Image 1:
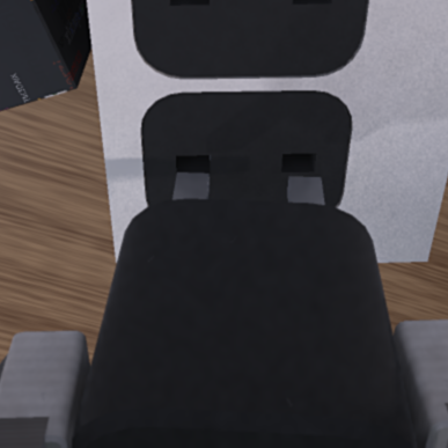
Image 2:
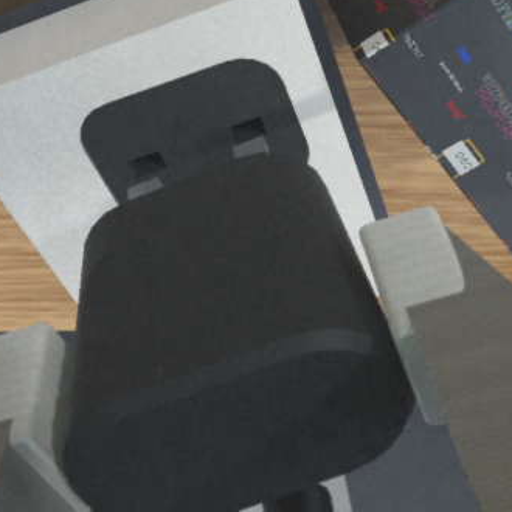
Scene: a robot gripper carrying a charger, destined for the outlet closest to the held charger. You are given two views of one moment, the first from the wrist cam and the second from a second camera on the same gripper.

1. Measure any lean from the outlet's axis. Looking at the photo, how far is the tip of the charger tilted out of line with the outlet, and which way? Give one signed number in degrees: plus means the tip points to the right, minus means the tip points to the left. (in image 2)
-4°

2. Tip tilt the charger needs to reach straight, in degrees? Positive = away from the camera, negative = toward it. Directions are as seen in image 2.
-5°

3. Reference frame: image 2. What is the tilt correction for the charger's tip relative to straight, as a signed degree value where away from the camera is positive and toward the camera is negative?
-5°
